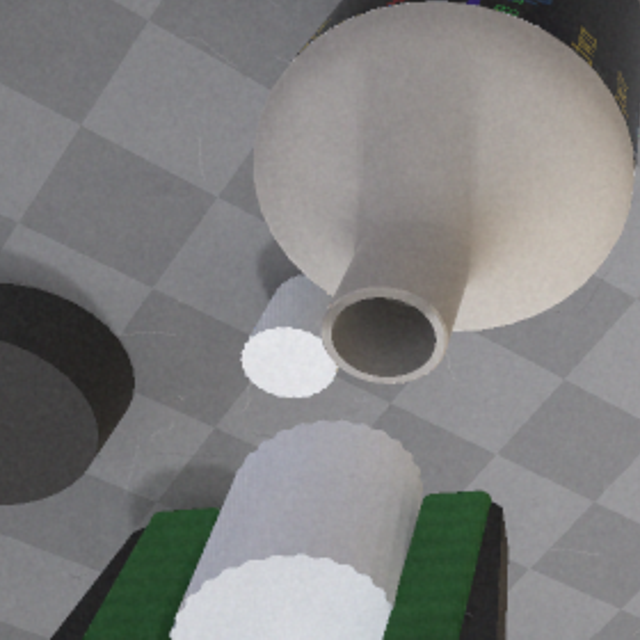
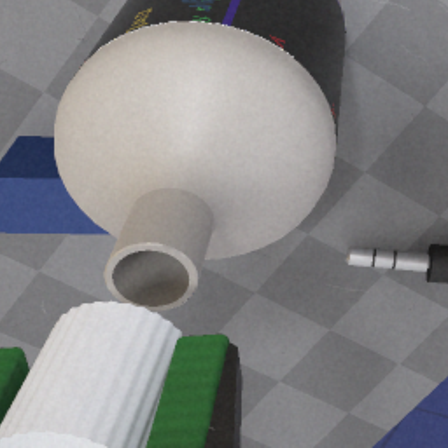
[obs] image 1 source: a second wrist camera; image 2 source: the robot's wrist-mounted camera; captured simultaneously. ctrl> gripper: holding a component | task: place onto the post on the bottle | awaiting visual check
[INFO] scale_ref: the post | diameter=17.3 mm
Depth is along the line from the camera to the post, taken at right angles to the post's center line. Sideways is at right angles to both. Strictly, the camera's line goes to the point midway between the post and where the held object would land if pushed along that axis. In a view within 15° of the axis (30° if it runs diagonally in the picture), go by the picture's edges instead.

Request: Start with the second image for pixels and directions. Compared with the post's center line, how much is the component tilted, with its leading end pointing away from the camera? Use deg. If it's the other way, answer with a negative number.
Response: -7.5

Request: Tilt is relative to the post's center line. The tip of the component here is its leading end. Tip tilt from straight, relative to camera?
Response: 7.5° toward the camera.

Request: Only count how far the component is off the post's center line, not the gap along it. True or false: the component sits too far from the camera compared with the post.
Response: False

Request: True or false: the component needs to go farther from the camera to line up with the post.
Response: True
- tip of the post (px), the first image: (384, 338)
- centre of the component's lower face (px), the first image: (329, 494)
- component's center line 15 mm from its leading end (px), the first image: (299, 594)
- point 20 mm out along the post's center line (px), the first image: (339, 449)
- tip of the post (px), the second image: (151, 279)
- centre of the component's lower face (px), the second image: (122, 345)
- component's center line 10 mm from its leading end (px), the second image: (96, 405)
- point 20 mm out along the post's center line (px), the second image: (118, 369)
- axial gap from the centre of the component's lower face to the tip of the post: 20.9 mm
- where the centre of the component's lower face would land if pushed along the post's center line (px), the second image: (156, 253)
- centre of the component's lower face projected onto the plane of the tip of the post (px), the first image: (377, 373)
